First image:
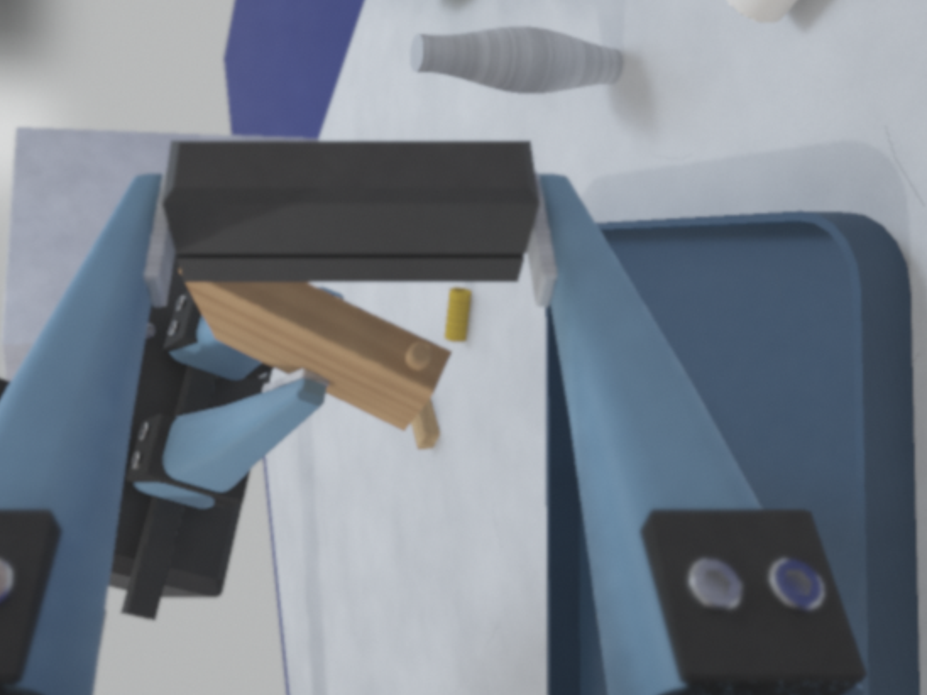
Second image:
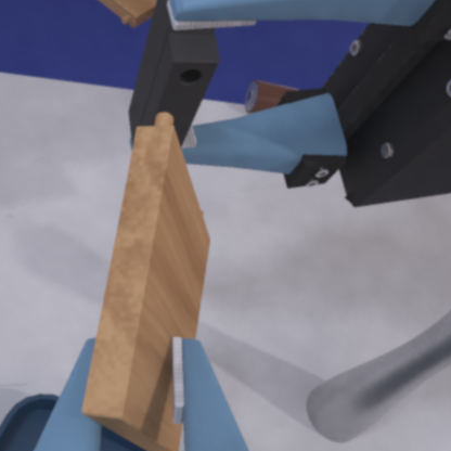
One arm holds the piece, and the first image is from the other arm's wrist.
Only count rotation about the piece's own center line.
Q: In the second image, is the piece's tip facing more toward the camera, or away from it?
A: Away

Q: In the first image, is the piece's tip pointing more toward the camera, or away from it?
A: Toward

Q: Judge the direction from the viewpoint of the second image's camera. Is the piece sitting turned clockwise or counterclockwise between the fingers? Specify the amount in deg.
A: Counterclockwise, 15.3 degrees

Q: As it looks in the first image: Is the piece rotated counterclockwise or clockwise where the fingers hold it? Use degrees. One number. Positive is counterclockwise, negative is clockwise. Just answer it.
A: -15.3
